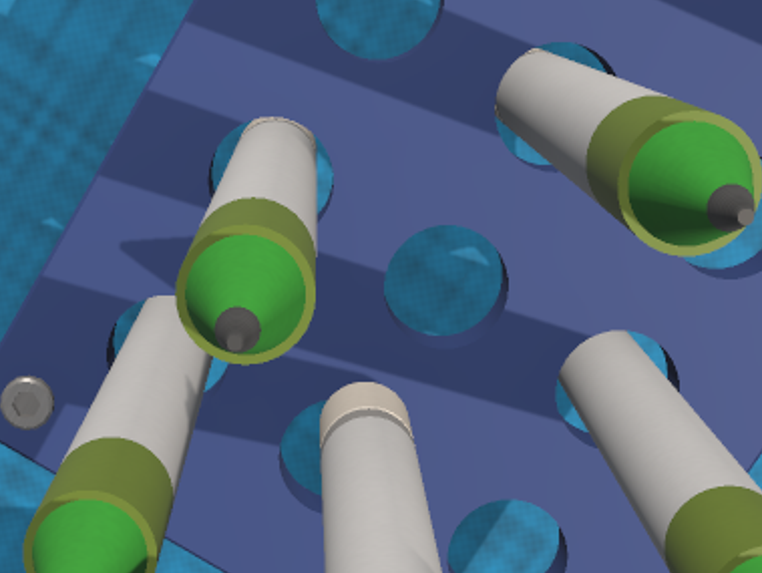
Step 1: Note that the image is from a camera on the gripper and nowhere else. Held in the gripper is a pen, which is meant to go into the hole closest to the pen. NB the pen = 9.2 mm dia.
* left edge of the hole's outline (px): [278, 457]
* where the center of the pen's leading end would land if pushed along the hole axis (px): [363, 419]

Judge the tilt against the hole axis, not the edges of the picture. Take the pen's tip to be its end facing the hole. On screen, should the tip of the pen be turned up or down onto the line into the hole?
down

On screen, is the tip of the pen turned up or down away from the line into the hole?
up
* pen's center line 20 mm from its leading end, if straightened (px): [368, 469]

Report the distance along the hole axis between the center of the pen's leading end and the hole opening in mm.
Hard to tell from nearly end-on: roughly 0 to 17 mm. A side view would help.
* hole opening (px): [339, 457]
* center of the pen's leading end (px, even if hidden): [364, 423]
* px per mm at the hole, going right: 9.6
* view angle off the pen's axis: 14°

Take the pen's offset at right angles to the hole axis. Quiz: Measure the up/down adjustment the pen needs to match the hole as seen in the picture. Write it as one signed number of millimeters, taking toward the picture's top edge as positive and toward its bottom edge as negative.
-4 mm
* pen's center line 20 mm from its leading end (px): [370, 474]
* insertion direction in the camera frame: [0.04, -0.29, 0.96]

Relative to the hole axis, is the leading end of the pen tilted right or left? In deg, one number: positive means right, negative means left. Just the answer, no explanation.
-1
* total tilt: 2°
